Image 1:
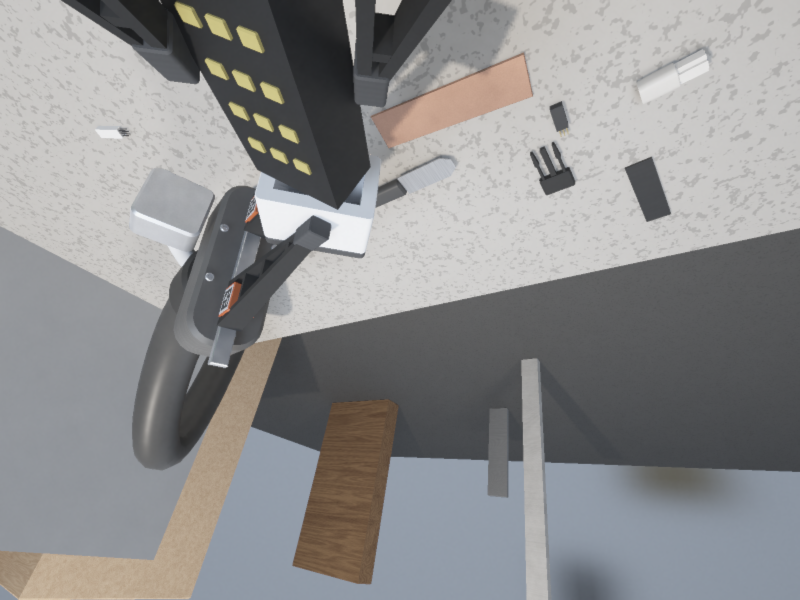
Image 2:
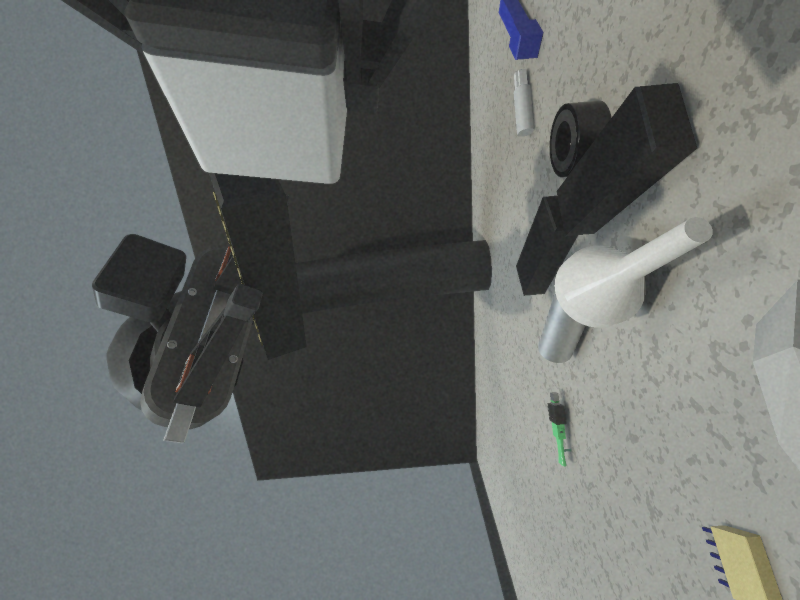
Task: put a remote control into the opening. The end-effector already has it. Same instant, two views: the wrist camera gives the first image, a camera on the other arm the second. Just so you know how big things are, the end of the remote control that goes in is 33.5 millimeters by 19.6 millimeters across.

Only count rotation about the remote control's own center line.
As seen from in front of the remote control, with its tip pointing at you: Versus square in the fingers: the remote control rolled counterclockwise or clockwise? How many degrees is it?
29° counterclockwise
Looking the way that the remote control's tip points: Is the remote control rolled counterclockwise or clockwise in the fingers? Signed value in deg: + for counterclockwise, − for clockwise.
-29
